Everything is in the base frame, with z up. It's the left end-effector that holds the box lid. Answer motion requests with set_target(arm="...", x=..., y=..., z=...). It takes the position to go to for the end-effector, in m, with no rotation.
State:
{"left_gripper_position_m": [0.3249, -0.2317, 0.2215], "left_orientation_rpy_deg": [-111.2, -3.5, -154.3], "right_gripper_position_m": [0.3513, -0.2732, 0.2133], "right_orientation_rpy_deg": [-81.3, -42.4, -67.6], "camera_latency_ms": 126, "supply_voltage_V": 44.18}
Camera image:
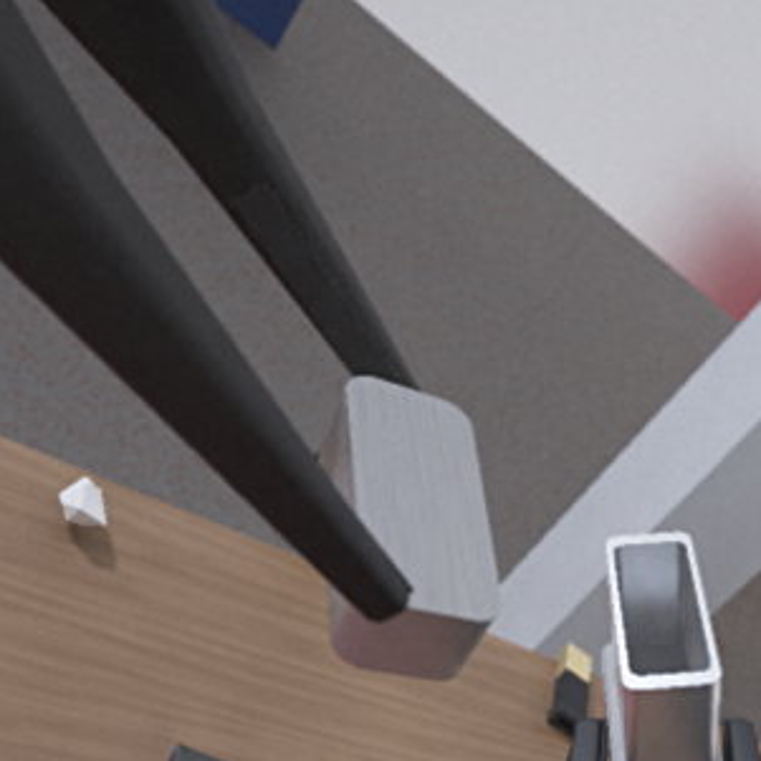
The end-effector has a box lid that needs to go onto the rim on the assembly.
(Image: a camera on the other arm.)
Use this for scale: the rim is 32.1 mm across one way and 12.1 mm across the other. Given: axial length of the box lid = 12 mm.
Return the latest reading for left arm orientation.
[-111.2, -3.5, -154.3]

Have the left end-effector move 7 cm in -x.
set_target(arm="left", x=0.2549, y=-0.2317, z=0.2215)
